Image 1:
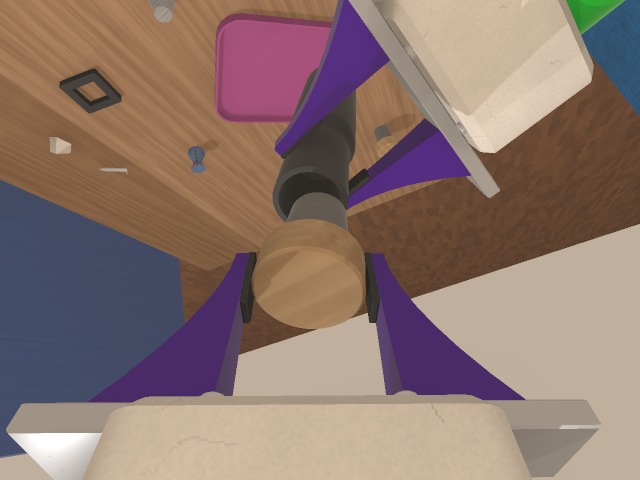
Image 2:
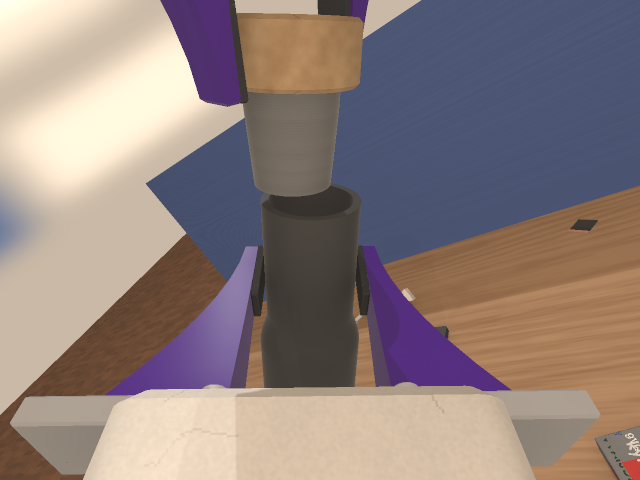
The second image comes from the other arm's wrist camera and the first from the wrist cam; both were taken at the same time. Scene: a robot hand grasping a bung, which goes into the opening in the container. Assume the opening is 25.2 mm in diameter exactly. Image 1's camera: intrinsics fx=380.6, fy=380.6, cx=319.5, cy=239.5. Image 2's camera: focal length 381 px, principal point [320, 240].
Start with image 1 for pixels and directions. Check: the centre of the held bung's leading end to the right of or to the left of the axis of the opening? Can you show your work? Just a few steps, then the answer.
Tip at [318, 216], opening at [310, 201]
Gap along the axis ≈ 5.2 mm
Pushed straight in, it lands at [319, 209]
Its miss has a component of 10.9 px to the right
Scale that way ≈ 2.53 px/mm
Offset = 10.9 / 2.53 = 4.3 mm
Answer: Right

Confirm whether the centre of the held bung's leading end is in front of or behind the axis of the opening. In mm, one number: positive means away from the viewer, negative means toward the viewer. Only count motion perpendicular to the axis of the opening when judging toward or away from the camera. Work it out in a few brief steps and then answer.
Image 1: tip at [318, 216], opening at [310, 201]
Image 2: tip at [292, 182], opening at [311, 198]
Let g be the gap along the axis, d the offset away from image 1's camera, and s the offset to the right in image 1
s ≈ 4.3 mm
In image 1 it looks 5.4 mm out along the axis: 0.53 g + 0.85 d - 0.02 s = 5.4
In image 2 it looks 4.6 mm out along the axis: 0.92 g + 0.29 d - 0.25 s = 4.6
Solving: g = 5.1 mm, d = 3.2 mm
Answer: 3.2

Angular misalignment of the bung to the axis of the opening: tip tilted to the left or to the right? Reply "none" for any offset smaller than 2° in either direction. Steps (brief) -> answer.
Tip at [318, 216]
30 mm back along its center line: [311, 268]
If it were straight, that would be at [311, 268]
The difference has a component of 0.0 px to the left
At about 3.07 px/mm, that's 0.0 / 3.07 = 0.0 mm
Its back end leans asin(0.0 / 30) = 0° that way
Answer: none
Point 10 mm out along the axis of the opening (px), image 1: [307, 215]
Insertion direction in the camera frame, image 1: [0.08, -0.61, 0.79]
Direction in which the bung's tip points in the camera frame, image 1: [0.08, -0.61, 0.79]
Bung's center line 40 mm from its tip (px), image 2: [290, 23]
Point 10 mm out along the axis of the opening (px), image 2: [311, 165]
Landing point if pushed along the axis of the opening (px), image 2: [293, 198]

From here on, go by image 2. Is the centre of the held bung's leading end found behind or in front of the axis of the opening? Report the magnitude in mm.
In front, 0.3 mm
